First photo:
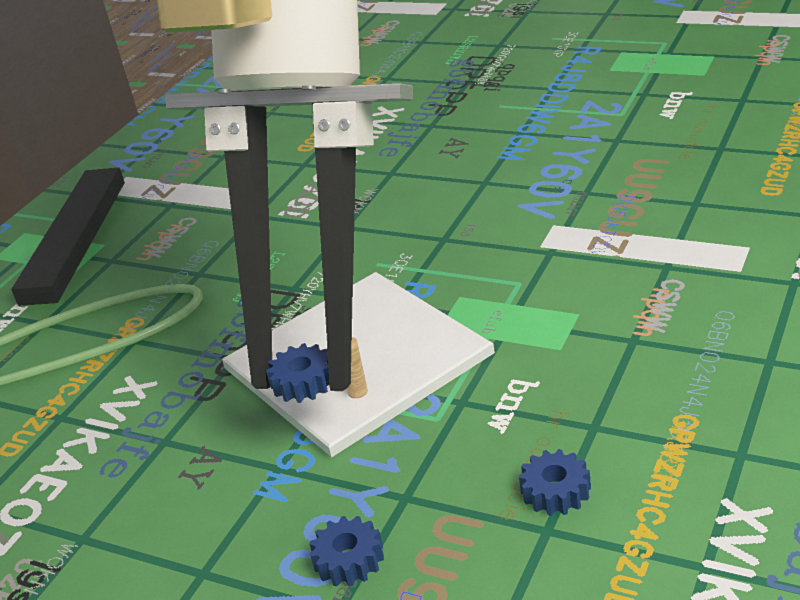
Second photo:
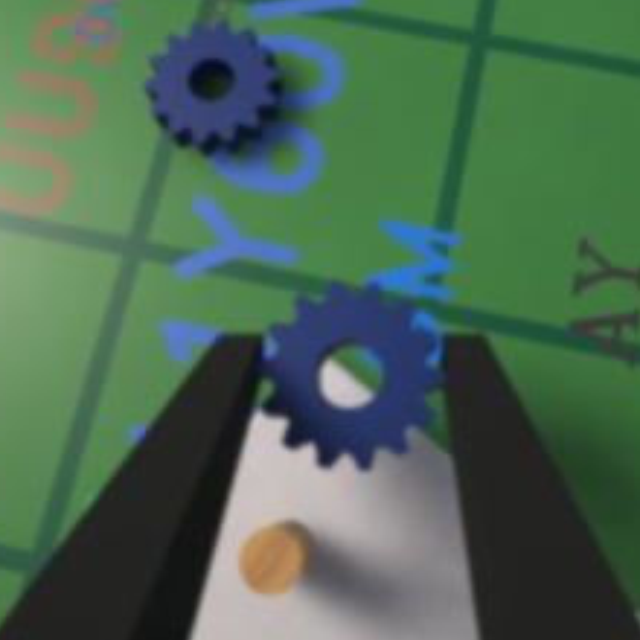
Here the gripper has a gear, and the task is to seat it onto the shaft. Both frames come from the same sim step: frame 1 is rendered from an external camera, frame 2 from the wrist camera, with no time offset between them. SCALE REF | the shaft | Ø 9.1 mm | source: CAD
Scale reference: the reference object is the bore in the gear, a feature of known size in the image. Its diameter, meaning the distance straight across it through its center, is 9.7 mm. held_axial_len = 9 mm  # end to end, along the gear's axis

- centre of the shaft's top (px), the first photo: (346,343)
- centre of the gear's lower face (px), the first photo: (303,380)
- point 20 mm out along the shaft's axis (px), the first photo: (338,305)
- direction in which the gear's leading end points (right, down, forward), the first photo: [0.14, 0.80, 0.58]
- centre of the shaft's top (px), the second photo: (270,561)
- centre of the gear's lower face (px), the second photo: (352,378)
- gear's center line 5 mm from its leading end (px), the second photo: (350,375)
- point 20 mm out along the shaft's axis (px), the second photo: (251,574)
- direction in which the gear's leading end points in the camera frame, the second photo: [0.02, 0.33, 0.95]
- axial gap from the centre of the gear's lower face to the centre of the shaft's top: 0.3 mm
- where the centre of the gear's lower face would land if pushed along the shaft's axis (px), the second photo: (352,378)
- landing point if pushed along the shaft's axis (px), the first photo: (303,381)

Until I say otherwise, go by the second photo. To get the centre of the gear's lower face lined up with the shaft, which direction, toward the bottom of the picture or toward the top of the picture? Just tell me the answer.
down

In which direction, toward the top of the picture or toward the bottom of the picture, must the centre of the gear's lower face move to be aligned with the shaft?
down

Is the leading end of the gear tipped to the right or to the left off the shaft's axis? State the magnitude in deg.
0°

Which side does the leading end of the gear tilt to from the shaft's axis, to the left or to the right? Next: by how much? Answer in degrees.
0°

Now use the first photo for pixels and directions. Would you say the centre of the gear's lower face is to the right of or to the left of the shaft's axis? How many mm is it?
left, 21.1 mm

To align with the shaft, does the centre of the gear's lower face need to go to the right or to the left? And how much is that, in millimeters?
right, 21.1 mm

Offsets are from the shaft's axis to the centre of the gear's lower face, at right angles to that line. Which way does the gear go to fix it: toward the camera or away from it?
Away from the camera, 18.6 mm.

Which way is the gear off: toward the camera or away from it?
Toward the camera, 18.6 mm.
